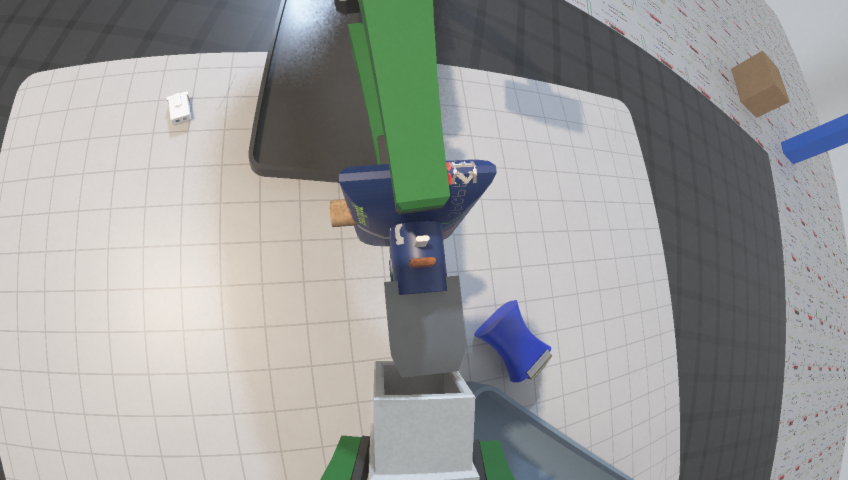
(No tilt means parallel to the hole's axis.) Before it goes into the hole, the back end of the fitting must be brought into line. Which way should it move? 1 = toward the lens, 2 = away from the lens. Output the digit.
1
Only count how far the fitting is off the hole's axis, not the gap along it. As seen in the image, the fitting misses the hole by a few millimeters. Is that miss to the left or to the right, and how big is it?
To the right, 1.8 mm
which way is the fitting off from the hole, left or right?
right
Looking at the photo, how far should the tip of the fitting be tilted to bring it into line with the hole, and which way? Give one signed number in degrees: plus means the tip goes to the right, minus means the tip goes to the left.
-6°
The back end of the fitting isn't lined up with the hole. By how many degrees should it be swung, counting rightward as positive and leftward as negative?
+6°
